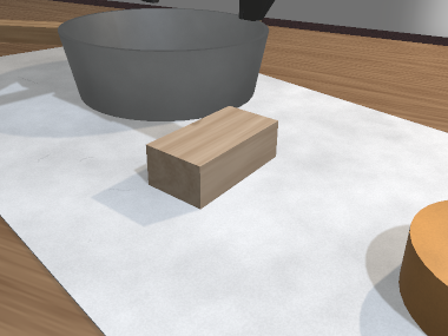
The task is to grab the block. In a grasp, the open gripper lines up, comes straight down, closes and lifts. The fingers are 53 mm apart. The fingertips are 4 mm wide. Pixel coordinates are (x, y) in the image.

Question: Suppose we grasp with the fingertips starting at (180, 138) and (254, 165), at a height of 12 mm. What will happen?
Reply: It's held firmly, and lifts cleanly.
